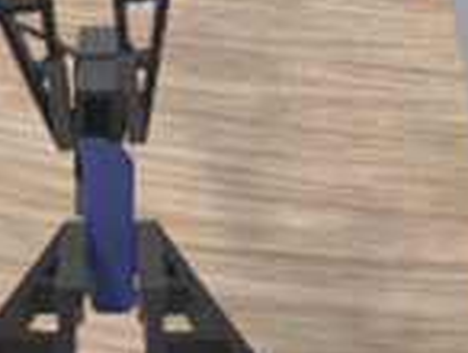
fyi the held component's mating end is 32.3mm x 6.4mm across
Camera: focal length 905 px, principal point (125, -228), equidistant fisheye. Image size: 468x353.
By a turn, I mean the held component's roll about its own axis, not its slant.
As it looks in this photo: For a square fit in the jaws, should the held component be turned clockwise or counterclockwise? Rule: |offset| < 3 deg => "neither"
neither
